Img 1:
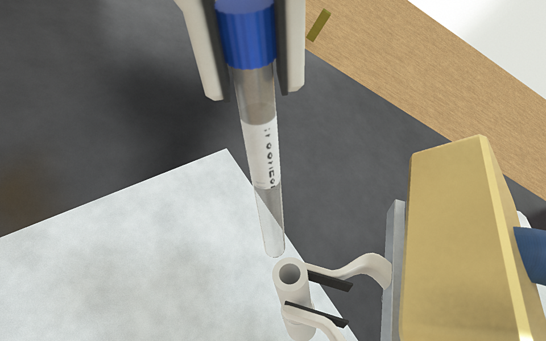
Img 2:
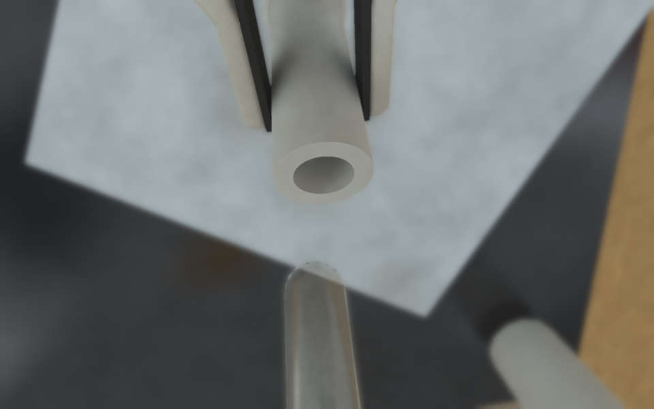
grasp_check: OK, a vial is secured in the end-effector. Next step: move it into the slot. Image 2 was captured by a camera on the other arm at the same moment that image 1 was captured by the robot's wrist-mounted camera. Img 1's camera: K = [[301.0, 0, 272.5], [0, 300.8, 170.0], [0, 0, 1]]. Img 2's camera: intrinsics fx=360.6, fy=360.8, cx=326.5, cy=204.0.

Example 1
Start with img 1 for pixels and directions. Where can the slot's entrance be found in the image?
(289, 273)
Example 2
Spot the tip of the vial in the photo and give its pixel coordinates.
(275, 251)
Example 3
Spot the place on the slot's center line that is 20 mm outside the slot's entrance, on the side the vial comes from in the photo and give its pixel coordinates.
(284, 251)
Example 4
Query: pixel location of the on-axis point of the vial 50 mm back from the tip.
(265, 172)
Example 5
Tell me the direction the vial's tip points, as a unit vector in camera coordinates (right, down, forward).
[0.06, 0.67, 0.74]
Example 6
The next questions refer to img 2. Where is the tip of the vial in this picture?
(312, 264)
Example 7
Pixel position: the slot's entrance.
(323, 176)
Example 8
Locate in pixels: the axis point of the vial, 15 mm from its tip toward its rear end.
(321, 372)
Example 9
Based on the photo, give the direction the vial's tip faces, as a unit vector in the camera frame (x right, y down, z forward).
[-0.09, -0.80, 0.60]
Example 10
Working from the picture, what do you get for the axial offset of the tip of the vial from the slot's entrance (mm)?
11.8 mm
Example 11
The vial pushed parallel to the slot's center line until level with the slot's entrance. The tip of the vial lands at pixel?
(307, 199)
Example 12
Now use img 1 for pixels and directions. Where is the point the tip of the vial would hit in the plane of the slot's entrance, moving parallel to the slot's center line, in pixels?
(278, 264)
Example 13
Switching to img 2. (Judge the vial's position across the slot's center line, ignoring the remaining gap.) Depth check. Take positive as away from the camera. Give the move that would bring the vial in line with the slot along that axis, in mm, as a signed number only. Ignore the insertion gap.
-6.0
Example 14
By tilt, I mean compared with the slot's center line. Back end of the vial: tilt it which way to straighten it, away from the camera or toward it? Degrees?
Away from the camera, 4°
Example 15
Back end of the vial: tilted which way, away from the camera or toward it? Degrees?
Toward the camera, 4°
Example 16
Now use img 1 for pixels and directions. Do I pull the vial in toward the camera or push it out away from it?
Pull it in toward the camera, 5.5 mm.
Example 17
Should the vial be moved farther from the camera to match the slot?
No
